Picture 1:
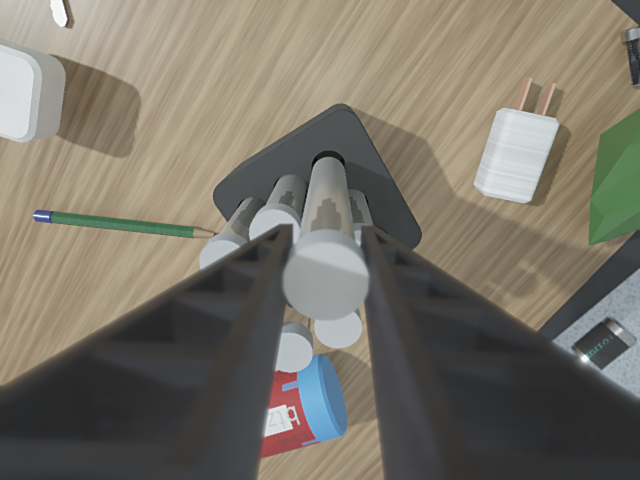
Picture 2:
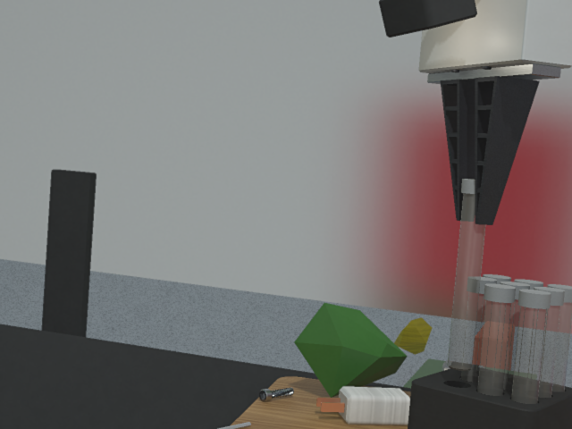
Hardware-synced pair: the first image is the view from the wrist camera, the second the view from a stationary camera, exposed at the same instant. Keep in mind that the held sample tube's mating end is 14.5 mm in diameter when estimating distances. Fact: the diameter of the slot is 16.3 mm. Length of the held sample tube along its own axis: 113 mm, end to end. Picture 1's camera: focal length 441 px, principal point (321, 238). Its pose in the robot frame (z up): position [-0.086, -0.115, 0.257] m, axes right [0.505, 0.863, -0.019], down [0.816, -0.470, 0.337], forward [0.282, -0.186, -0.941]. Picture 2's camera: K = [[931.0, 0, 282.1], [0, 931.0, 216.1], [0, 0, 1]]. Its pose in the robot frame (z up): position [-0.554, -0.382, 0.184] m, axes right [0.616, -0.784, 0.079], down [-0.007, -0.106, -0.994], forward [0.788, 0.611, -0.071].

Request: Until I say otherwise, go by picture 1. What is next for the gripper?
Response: It's lined up and straight, so push it straight in.
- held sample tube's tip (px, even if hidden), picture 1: (328, 173)
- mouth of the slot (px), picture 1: (328, 168)
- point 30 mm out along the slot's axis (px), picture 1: (328, 182)
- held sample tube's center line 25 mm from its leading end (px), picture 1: (328, 185)
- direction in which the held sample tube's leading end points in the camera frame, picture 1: [0.02, -0.34, 0.94]
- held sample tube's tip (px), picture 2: (459, 368)
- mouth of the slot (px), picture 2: (457, 384)
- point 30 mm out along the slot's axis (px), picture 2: (461, 334)
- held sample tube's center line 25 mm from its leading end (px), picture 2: (463, 326)
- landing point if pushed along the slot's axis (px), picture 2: (457, 384)
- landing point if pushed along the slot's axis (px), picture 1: (328, 168)
